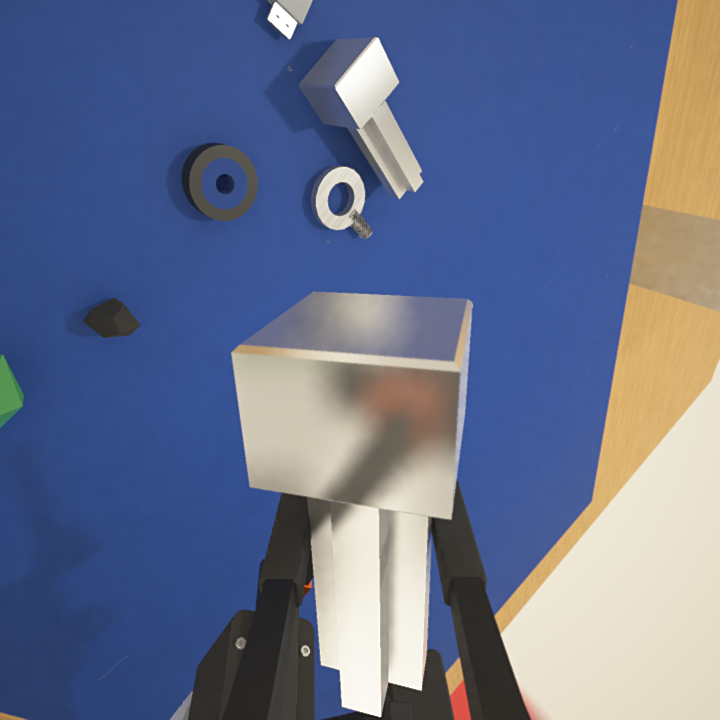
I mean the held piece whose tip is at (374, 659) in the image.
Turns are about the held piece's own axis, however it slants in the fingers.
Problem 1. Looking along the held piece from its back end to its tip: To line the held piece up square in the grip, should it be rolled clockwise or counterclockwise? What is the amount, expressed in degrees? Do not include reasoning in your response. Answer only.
15 degrees counterclockwise
